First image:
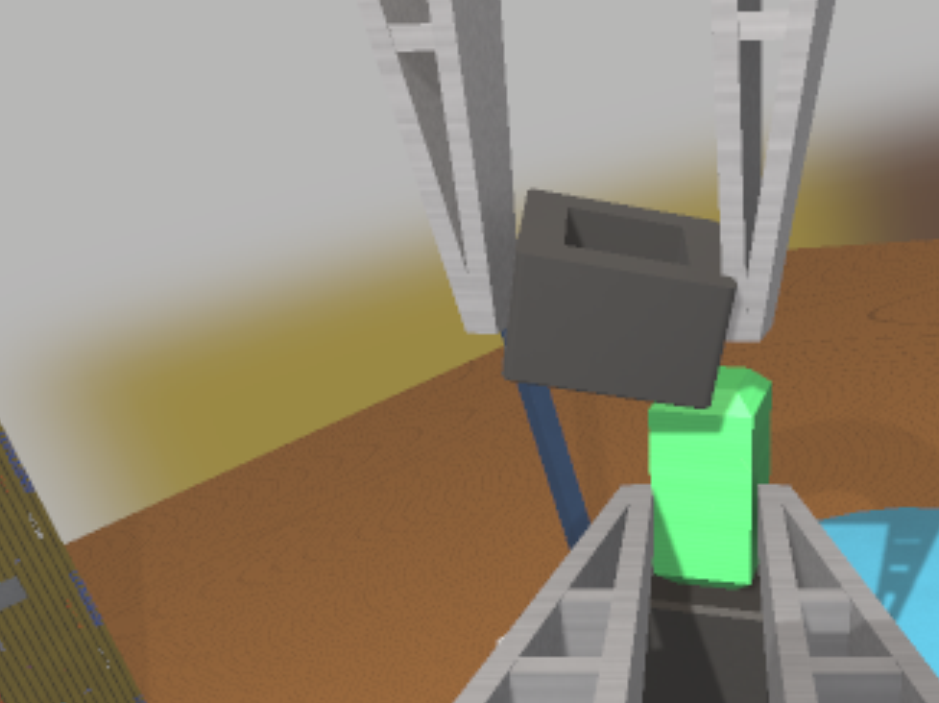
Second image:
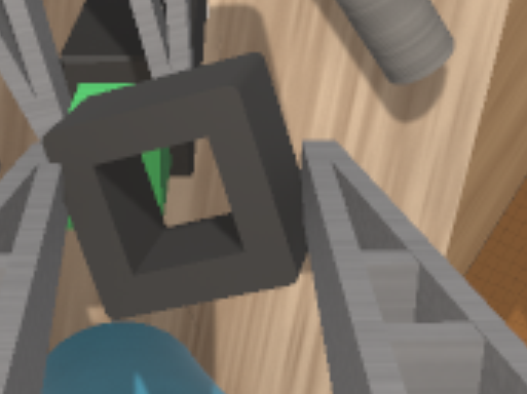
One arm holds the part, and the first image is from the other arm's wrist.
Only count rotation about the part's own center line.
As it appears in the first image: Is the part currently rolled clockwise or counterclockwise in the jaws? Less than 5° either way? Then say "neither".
Counterclockwise
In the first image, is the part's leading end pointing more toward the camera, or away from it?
Away
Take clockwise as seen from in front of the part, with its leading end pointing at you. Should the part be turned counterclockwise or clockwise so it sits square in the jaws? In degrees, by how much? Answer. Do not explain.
Counterclockwise, 18°
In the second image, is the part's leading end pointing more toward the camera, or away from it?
Away
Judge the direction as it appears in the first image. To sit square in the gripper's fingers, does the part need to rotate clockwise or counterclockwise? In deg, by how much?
Clockwise, 18°
